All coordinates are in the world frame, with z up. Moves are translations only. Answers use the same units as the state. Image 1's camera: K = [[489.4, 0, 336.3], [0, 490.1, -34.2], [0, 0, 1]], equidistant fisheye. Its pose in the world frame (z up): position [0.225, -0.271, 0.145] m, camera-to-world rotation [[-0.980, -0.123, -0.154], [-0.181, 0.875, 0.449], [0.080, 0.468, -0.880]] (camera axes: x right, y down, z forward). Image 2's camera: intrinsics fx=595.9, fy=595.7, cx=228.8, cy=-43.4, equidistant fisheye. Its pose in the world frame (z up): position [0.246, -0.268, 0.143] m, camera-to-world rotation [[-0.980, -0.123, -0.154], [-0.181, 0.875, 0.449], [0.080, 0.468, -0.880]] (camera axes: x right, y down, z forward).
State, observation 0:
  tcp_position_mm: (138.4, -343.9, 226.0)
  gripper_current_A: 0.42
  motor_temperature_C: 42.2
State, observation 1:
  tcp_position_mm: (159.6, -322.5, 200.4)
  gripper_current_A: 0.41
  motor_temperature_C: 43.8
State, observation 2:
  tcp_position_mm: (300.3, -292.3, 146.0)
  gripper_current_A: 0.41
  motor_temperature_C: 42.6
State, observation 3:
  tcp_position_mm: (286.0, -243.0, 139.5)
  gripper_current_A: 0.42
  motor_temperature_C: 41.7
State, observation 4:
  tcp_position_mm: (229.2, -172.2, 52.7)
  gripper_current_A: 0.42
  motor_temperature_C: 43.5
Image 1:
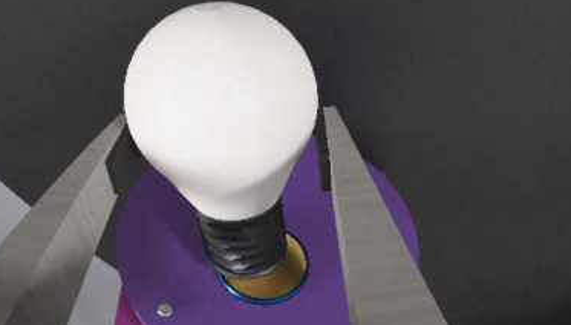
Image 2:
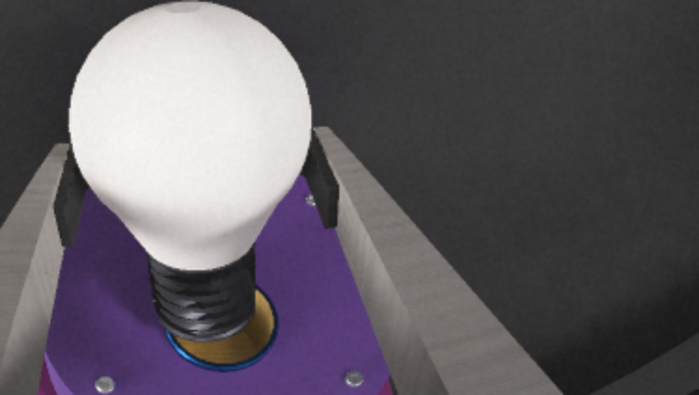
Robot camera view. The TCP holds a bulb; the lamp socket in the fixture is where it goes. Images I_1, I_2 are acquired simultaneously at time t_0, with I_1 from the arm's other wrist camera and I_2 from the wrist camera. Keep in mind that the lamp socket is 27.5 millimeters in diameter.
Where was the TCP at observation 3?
(286.0, -243.0, 139.5)
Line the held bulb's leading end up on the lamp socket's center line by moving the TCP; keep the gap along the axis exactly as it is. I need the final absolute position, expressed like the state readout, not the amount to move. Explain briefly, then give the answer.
Now at (229.2, -172.2, 52.7)
Move by (-4.8, -0.2, -0.1)
x: 229.2 - 4.8 = 224.4
y: -172.2 - 0.2 = -172.4
z: 52.7 - 0.1 = 52.6
Answer: (224.4, -172.4, 52.6)
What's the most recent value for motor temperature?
43.5 C
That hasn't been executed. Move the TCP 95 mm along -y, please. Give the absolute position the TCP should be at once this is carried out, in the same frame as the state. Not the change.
(229.2, -267.2, 52.7)
